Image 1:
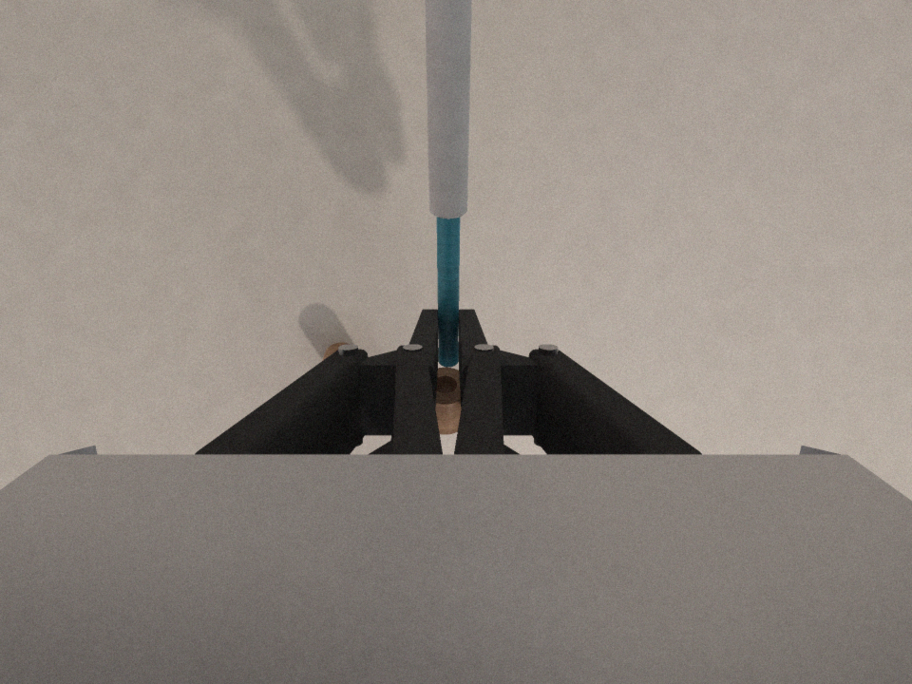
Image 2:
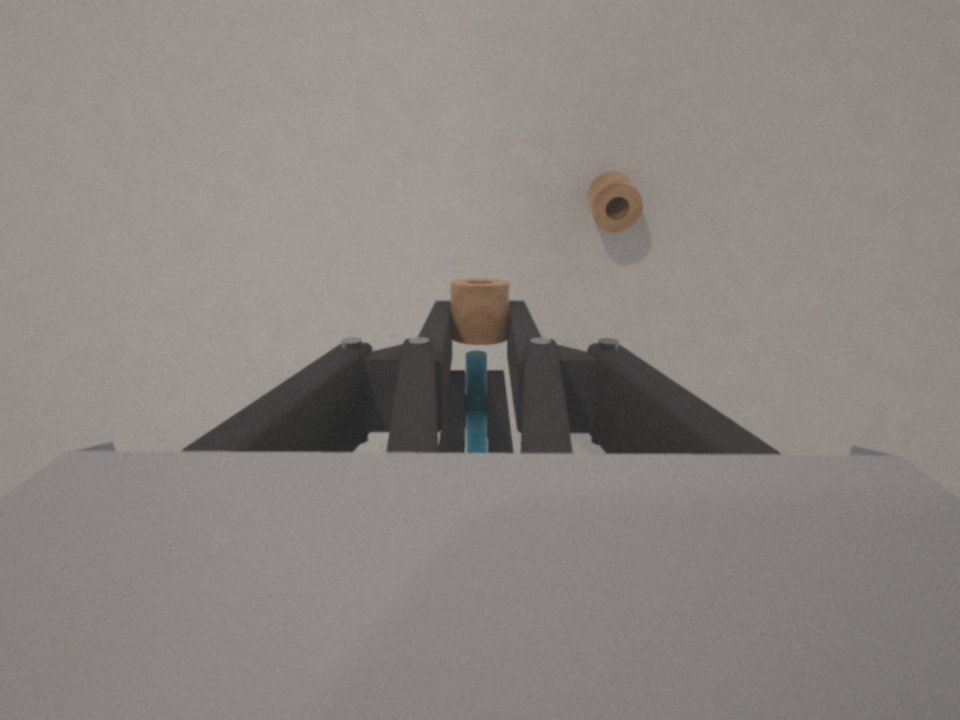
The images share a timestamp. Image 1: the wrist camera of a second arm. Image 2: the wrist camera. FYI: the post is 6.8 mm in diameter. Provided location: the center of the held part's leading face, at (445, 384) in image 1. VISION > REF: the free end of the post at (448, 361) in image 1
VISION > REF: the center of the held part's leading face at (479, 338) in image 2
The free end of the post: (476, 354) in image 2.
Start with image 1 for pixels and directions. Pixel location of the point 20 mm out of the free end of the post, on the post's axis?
(448, 404)

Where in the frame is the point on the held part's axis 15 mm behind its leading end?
(445, 412)

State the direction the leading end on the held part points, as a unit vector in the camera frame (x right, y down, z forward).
[0.01, -0.72, -0.69]

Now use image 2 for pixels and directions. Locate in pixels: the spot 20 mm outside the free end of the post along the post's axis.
(475, 291)

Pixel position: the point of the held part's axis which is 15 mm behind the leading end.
(479, 288)

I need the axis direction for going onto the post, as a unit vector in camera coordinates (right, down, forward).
[0.01, 0.93, 0.38]

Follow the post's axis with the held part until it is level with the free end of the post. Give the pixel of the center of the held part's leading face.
(479, 359)

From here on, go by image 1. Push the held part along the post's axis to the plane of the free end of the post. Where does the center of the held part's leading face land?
(445, 369)

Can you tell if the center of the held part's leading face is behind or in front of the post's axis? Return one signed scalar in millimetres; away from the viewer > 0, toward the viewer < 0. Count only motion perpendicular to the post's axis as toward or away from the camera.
-4.5

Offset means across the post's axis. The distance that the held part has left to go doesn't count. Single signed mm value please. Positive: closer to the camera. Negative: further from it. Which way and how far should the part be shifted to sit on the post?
-4.5

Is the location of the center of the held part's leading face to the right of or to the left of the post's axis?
left

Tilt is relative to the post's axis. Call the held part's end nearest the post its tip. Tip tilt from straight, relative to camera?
6.9° toward the camera.
